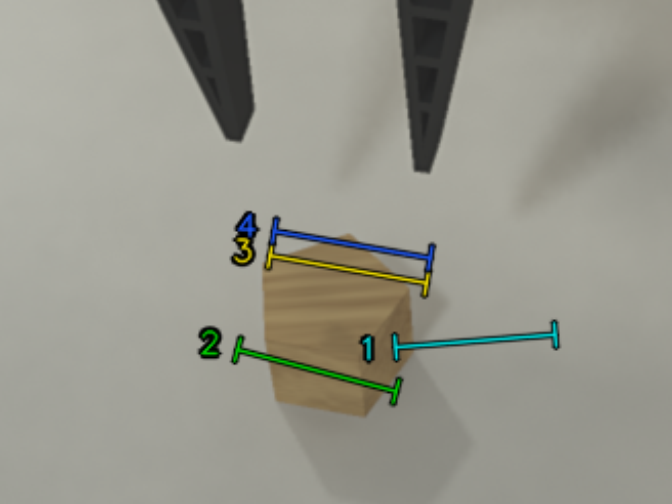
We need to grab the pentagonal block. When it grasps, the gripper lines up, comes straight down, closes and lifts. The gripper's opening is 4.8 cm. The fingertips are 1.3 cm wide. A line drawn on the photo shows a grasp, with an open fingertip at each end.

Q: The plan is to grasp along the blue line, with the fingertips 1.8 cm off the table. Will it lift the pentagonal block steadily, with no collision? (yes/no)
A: no
